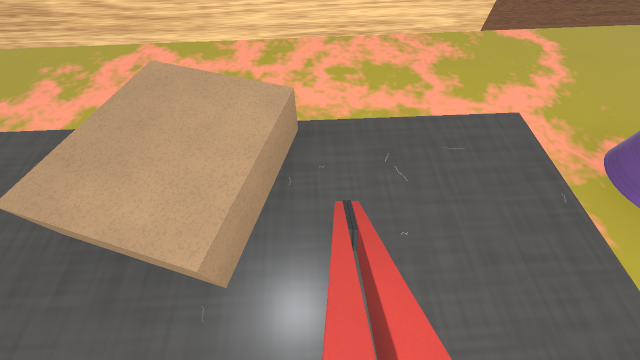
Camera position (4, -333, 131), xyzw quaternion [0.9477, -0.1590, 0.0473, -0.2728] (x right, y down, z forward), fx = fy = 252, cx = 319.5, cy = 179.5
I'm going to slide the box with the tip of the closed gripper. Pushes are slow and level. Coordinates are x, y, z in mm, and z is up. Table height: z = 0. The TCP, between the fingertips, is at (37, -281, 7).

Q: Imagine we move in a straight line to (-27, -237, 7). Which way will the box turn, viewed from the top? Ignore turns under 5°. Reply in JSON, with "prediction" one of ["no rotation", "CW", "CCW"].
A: {"prediction": "no rotation"}

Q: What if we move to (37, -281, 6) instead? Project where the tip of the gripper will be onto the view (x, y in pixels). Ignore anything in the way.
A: (346, 208)

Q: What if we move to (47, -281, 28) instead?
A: (369, 183)

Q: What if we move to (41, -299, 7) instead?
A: (366, 235)

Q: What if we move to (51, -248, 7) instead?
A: (346, 156)
